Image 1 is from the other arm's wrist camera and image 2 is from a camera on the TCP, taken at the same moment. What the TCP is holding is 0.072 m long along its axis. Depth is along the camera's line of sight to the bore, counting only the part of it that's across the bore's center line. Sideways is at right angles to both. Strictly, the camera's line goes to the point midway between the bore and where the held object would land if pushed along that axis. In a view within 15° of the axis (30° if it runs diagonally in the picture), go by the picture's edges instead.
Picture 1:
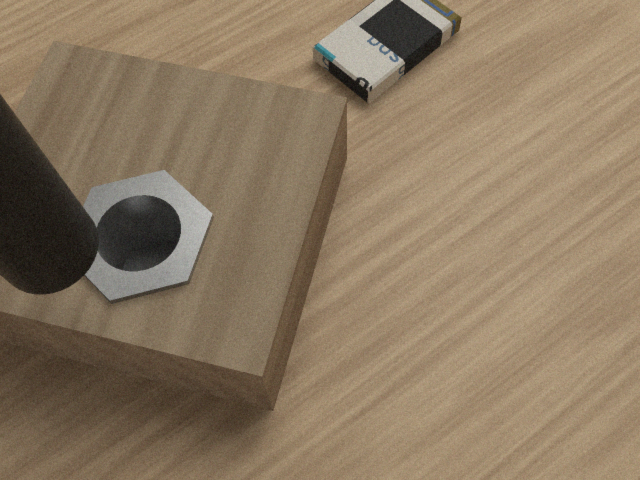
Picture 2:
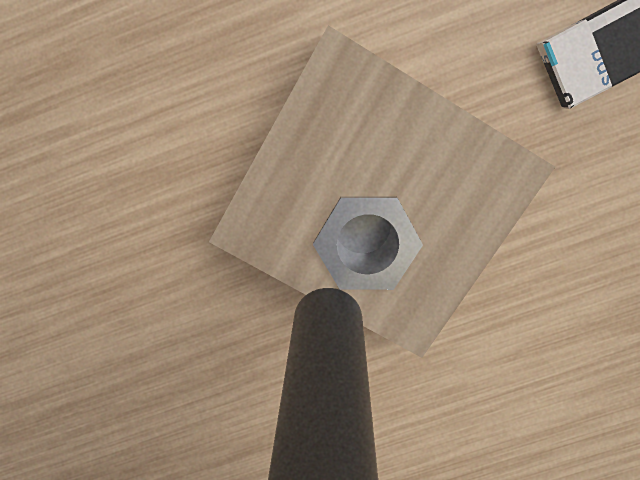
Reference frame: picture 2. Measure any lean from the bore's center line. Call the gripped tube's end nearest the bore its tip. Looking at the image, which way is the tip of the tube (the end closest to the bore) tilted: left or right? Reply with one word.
right
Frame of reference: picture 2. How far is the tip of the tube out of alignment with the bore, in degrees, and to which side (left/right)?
2.0 degrees, right
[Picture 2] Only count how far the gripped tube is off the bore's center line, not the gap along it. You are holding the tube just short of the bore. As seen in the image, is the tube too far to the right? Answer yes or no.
No
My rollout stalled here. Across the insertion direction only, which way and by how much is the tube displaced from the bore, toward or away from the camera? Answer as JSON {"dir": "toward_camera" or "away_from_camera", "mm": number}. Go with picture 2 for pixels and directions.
{"dir": "away_from_camera", "mm": 9}
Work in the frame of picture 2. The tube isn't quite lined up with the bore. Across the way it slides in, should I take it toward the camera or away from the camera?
toward
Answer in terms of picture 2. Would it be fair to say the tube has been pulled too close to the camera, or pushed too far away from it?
pushed
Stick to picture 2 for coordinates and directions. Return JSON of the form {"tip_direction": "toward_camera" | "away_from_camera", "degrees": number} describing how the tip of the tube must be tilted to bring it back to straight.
{"tip_direction": "away_from_camera", "degrees": 2.4}
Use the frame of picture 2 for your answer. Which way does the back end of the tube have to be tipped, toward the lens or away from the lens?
Toward the lens
